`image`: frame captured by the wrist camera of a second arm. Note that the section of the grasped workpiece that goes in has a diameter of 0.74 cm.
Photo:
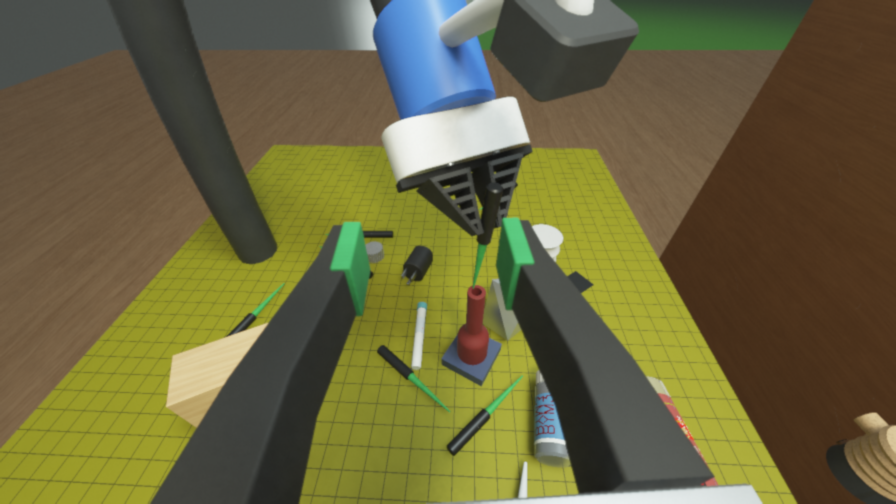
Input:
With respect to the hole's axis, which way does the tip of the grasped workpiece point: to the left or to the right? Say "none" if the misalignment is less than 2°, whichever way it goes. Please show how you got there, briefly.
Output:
Tip at x=473, y=287
50 mm back along its center line: x=482, y=243
If it were straight, that would be at x=476, y=242
The difference has a component of 6.8 px to the right
At about 1.39 px/mm, that's 6.8 / 1.39 = 4.9 mm
Its back end leans asin(4.9 / 50) = 6° that way, so its tip points to the left
Final answer: Left
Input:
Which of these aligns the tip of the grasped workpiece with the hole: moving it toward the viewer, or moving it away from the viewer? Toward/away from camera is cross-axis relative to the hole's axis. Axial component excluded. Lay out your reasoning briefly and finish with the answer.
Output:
Tip at x=473, y=287, hole at x=476, y=291
Gap along the axis ≈ 2.7 mm
Pushed straight in, it lands at x=473, y=289
Its miss has a component of 1.6 px away from the viewer
Scale that way ≈ 0.94 px/mm
Offset = 1.6 / 0.94 = 1.7 mm
Final answer: Toward
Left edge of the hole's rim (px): x=471, y=291
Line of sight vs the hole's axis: 39°
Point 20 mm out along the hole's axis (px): x=477, y=275
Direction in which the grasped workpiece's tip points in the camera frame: [-0.09, 0.72, 0.69]
